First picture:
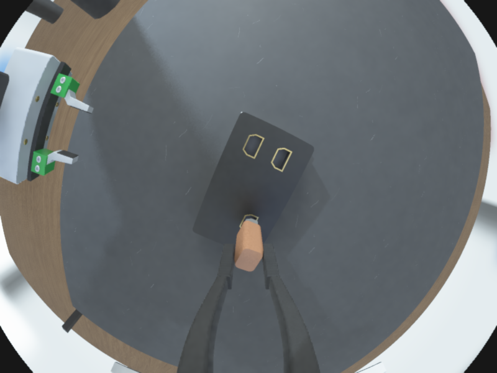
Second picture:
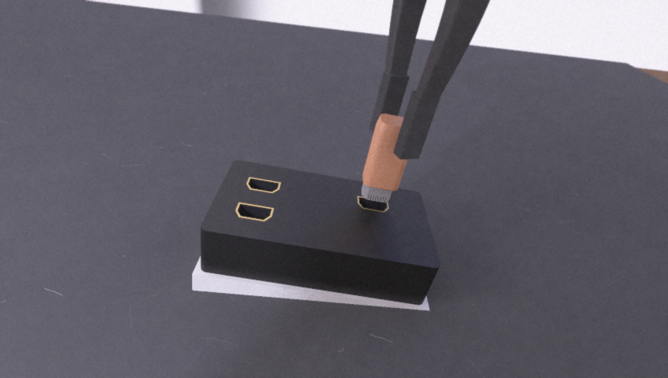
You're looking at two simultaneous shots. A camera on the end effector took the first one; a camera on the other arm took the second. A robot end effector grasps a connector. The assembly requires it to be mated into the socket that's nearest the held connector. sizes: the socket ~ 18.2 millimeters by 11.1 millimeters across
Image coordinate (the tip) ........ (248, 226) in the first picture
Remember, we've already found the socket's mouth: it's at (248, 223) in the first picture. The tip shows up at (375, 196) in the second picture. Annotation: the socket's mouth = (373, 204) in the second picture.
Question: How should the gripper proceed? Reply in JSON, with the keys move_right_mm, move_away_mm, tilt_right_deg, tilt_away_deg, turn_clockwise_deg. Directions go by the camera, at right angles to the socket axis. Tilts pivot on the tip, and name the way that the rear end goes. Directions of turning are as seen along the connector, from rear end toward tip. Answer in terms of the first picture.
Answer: {"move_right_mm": -0.2, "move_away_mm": -0.1, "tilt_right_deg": 0, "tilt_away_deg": 0, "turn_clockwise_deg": 0}
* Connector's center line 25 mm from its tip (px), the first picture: (248, 240)
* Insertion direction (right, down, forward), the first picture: [0.00, -0.27, 0.96]
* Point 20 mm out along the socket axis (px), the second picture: (381, 178)
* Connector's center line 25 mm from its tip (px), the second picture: (385, 162)
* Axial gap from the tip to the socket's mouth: 6 mm
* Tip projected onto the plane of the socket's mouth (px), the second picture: (373, 204)
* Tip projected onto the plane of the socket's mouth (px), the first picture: (248, 223)
